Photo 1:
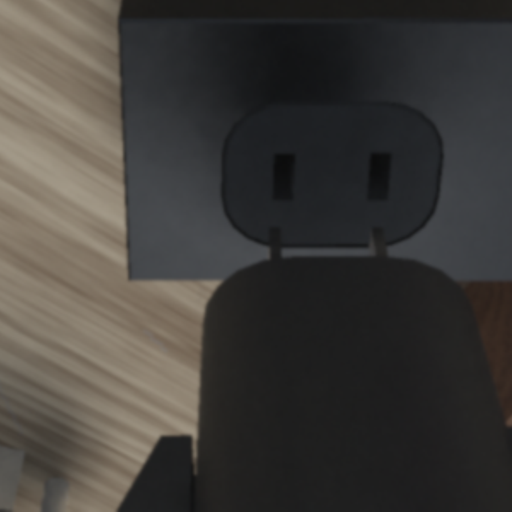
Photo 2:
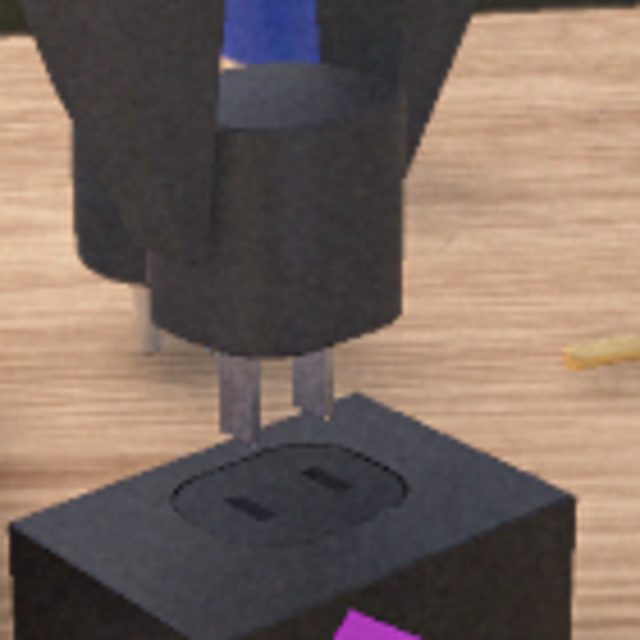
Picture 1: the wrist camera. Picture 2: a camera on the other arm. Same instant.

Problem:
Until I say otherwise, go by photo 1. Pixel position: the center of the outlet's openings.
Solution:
(331, 177)
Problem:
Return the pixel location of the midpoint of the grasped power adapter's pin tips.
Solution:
(324, 243)
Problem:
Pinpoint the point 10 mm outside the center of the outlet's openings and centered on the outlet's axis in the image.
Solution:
(342, 228)
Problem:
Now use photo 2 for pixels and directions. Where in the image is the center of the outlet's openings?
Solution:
(289, 494)
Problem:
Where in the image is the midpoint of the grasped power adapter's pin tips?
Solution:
(277, 426)
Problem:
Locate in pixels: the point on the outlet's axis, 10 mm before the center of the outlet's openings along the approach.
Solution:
(289, 424)
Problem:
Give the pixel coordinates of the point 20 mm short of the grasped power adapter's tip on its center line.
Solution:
(274, 280)
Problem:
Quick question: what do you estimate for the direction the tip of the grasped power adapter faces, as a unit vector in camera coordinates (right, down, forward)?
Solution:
[0.08, 0.93, 0.37]
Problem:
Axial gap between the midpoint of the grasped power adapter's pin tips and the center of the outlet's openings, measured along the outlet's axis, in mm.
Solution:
8 mm
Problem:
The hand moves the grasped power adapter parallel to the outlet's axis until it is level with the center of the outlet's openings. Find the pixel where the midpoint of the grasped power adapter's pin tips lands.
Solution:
(277, 478)
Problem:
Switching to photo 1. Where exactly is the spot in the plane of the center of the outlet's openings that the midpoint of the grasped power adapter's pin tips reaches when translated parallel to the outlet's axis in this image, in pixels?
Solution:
(317, 203)
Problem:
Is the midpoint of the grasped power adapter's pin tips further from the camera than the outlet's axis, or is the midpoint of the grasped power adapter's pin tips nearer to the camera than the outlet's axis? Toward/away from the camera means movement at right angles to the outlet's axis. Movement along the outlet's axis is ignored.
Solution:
further
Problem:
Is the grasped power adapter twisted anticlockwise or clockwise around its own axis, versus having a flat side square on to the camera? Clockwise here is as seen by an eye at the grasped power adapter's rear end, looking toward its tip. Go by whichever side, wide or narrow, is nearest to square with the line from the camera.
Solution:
clockwise
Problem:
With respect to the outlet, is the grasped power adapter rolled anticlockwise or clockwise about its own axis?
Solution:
anticlockwise
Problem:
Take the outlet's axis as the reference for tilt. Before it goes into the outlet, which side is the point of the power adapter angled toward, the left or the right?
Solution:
It's angled toward the right.
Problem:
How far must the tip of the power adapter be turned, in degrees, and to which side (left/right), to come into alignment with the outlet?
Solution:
3 degrees, left
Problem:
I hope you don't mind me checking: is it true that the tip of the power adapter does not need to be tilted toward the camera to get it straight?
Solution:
Yes
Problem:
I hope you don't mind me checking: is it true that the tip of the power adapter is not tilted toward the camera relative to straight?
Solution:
No
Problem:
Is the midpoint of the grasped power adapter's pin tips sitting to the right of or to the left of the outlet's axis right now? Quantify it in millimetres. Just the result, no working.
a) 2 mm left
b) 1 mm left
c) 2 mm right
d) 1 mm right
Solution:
a
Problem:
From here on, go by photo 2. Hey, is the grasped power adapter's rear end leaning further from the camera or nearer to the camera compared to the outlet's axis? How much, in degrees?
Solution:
further, 4°
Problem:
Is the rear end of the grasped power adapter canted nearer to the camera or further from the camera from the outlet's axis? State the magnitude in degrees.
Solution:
further, 4°
